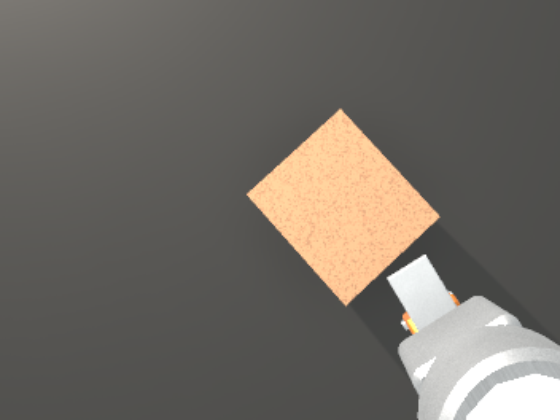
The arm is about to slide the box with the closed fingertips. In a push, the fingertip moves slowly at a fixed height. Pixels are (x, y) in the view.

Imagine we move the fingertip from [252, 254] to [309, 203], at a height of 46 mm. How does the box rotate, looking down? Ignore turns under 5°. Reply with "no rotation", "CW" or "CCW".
CW
